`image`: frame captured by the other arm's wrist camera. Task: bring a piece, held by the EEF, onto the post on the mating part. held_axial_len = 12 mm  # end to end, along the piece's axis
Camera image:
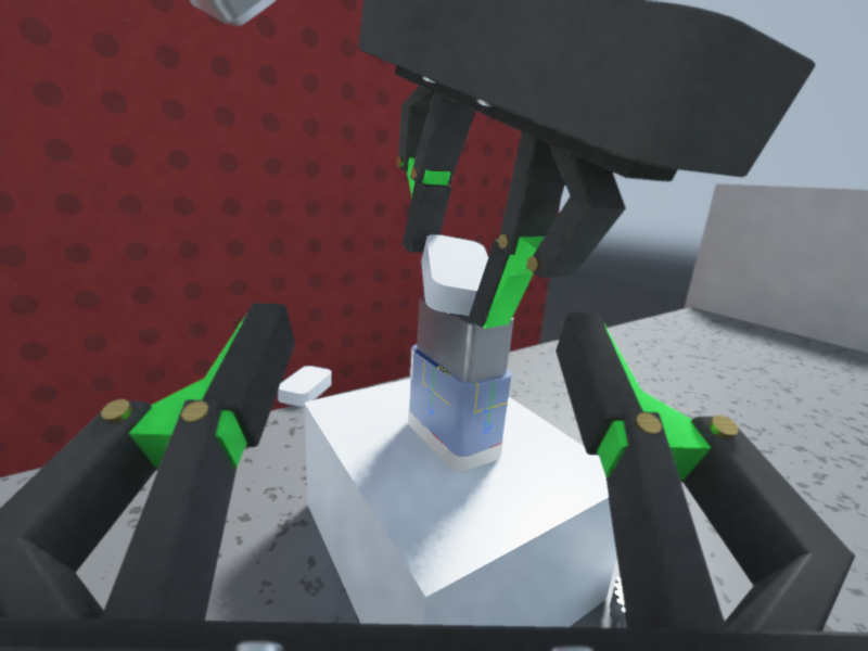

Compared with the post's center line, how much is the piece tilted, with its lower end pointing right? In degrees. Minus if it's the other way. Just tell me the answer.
-10

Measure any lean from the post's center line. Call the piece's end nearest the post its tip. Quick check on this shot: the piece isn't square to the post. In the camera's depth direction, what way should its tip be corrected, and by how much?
Toward the camera, 15°

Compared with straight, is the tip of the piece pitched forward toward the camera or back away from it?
The tip is pitched back away from the camera.

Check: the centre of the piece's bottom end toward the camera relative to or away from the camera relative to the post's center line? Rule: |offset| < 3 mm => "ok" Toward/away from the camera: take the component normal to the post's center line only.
away

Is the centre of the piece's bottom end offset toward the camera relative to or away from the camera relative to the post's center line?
away

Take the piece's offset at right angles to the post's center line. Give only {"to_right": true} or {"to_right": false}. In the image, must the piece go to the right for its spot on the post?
{"to_right": true}

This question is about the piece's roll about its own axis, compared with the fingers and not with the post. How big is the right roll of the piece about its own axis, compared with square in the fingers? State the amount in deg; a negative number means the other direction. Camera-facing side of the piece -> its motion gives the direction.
-26

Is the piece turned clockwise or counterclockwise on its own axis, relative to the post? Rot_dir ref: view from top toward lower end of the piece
clockwise

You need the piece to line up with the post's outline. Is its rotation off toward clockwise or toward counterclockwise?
It's off toward clockwise.

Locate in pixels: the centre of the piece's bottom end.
(453, 285)

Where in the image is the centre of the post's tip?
(463, 307)

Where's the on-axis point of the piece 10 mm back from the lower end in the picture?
(459, 265)

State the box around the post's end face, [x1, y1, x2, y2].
[416, 293, 517, 326]

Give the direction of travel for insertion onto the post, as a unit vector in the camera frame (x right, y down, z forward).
[-0.06, 0.95, 0.30]

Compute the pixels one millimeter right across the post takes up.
2.3

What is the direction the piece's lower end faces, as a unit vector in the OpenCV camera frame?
[-0.22, 0.82, 0.53]

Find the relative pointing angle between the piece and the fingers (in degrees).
0°

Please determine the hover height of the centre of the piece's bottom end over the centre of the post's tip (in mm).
7.9 mm

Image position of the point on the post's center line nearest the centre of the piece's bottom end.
(465, 290)

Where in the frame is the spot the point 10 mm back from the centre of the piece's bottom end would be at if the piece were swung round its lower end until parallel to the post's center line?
(455, 262)

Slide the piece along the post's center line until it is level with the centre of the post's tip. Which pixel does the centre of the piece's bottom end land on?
(452, 302)

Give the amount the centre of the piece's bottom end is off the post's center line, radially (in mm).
9.3 mm
